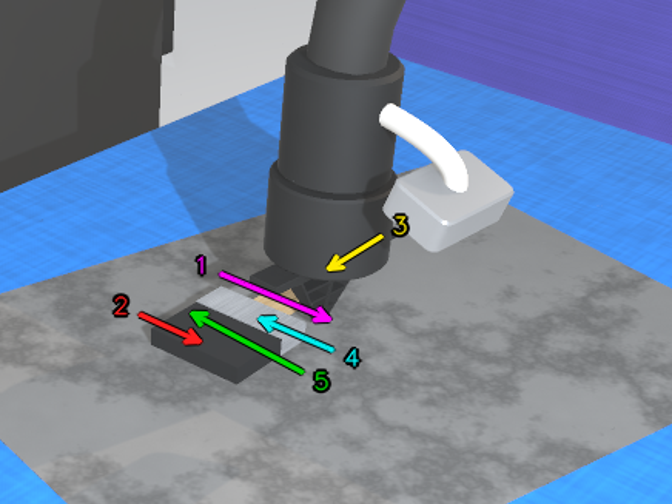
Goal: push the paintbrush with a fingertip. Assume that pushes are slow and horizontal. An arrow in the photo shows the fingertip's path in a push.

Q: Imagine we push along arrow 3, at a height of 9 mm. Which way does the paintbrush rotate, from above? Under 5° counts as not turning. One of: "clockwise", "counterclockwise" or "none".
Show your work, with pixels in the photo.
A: The push goes from (381, 236) to (329, 268).
In the photo, it goes mostly left.
The center of mass is at (257, 315).
The push's line passes through the center of mass.
Pushing left, through the center of mass, slides it with almost no turn.
Answer: none
